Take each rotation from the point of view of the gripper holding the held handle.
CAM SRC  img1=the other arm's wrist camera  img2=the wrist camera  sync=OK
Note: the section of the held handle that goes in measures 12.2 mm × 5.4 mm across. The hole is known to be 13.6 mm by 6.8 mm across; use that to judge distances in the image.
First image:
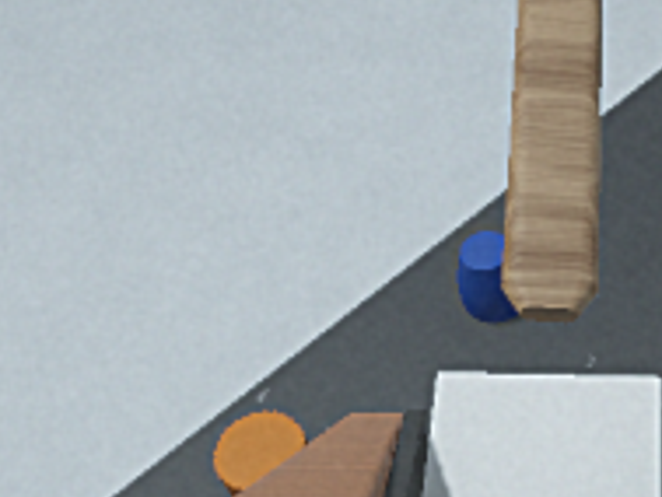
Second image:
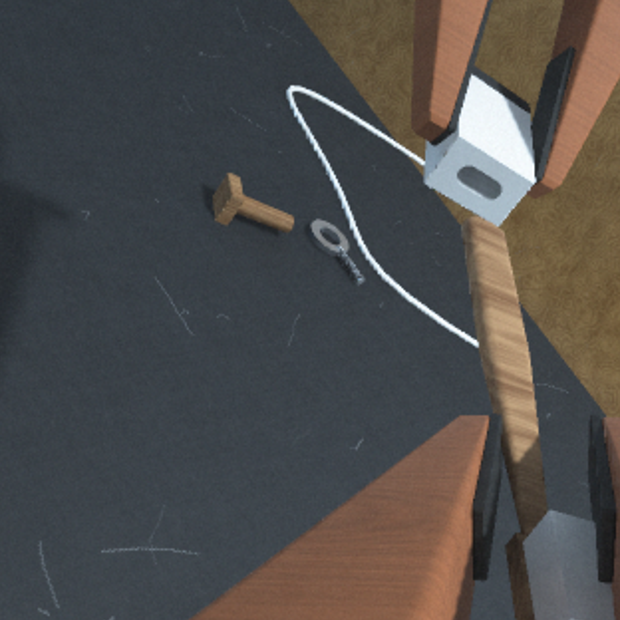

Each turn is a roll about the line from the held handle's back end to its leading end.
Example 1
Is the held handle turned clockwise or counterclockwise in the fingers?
clockwise
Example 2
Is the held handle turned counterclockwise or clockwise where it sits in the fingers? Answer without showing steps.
clockwise
